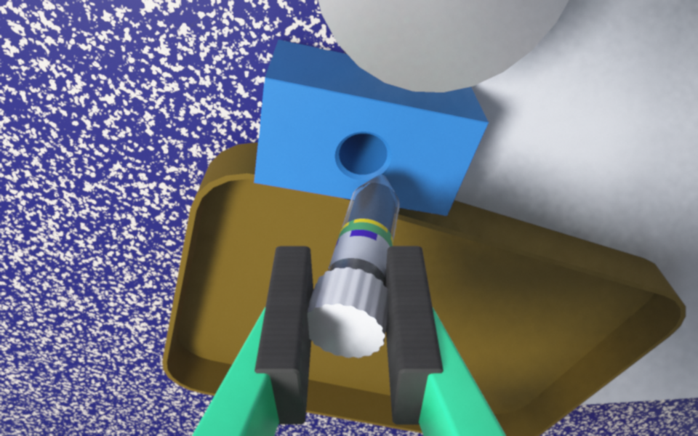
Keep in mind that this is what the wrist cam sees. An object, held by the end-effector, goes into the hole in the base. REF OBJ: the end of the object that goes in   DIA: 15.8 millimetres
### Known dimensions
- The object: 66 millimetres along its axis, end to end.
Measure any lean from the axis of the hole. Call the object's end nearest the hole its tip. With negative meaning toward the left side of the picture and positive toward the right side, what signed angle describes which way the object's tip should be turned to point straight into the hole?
-11°
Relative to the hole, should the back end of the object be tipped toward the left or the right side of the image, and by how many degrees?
Toward the right side, 11 degrees
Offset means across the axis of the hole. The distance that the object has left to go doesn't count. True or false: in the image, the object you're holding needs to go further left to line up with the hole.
True
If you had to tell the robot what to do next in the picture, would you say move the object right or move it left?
I'd say move it left.
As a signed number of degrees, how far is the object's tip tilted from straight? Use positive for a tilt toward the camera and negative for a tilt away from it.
-2°
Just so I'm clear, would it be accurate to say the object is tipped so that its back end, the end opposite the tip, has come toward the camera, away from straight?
Yes
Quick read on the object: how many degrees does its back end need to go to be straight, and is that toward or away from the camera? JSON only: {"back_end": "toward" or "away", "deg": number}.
{"back_end": "away", "deg": 2}
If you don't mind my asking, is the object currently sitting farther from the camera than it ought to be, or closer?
farther
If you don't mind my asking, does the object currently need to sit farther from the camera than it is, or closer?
closer
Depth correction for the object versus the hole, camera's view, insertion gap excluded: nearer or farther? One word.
nearer
